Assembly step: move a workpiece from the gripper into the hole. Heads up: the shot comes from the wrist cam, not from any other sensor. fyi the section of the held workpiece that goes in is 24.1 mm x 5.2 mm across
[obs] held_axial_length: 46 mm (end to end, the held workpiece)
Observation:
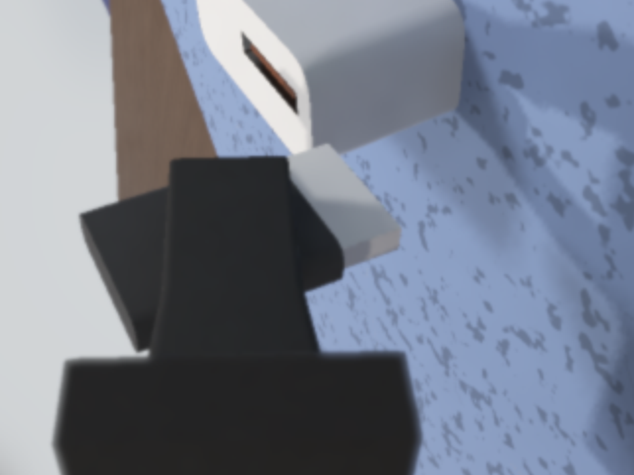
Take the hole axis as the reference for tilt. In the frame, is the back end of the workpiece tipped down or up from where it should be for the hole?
up
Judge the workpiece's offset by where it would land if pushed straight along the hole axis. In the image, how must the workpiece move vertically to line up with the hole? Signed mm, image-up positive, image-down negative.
+27.2 mm
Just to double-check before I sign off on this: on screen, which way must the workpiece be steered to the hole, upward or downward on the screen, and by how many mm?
Upward, 27.2 mm
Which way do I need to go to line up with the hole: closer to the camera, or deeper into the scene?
Deeper into the scene.
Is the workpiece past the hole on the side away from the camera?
No
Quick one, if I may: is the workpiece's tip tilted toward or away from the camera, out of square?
Away
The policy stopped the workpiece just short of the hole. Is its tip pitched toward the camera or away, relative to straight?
Its tip is pitched away from the camera.
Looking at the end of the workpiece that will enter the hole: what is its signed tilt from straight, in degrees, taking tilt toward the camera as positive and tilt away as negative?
-4°
